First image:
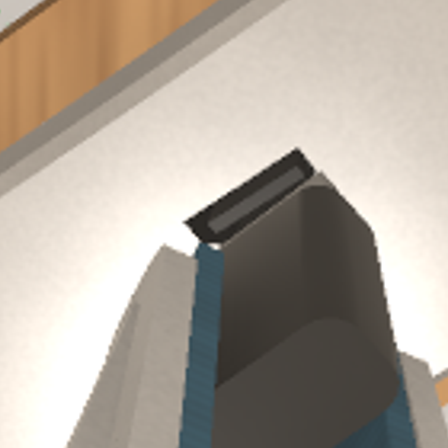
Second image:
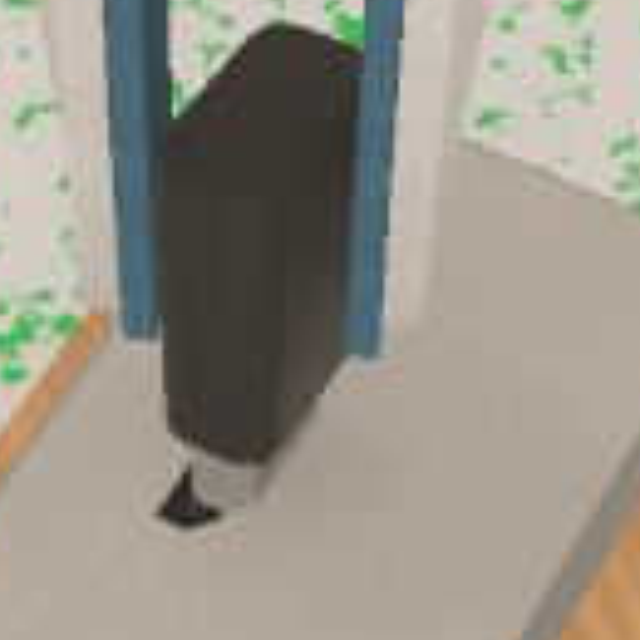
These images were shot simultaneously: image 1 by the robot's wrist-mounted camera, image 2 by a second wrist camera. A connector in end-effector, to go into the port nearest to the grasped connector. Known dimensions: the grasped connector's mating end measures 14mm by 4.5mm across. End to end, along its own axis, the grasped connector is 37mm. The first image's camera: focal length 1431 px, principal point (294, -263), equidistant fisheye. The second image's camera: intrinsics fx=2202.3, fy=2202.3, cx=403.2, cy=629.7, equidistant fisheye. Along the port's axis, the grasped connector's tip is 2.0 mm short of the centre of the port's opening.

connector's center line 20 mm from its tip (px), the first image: (281, 314)

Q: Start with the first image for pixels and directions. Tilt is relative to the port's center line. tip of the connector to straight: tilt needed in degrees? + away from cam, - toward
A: -5.9°

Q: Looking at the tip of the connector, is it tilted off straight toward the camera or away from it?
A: Away
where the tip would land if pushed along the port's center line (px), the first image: (281, 220)
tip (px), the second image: (262, 451)

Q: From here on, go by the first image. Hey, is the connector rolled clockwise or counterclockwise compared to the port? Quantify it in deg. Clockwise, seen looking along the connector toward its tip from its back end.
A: 1.9° counterclockwise
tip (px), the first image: (279, 228)

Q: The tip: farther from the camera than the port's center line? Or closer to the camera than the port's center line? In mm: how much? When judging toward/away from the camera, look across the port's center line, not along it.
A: 0.9 mm farther

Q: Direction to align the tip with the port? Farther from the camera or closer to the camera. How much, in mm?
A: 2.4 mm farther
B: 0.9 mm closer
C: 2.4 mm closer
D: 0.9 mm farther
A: B
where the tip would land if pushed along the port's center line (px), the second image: (264, 463)

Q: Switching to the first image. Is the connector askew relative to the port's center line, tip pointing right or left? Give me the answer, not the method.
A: left
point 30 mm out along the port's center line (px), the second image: (181, 234)
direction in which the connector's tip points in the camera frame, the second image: [-0.06, 0.55, 0.83]
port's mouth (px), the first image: (254, 203)
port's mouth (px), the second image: (226, 459)
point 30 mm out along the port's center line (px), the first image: (202, 356)
